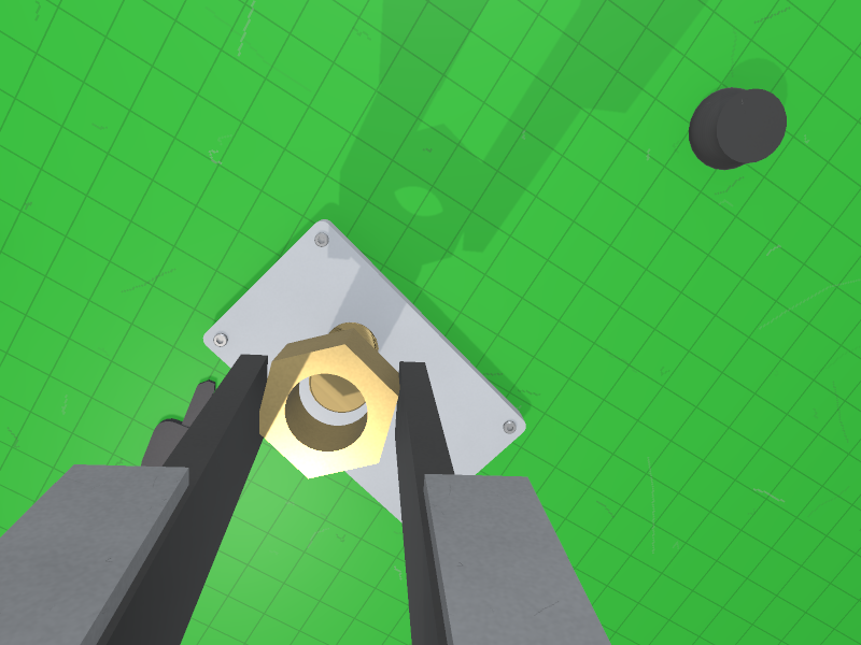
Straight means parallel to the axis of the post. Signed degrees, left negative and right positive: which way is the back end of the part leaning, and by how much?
-3°

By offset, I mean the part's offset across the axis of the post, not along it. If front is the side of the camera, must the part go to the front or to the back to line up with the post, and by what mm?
To the back, 4 mm.

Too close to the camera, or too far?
Too close.

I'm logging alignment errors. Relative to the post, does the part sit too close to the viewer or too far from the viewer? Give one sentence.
It sits too close to the viewer.
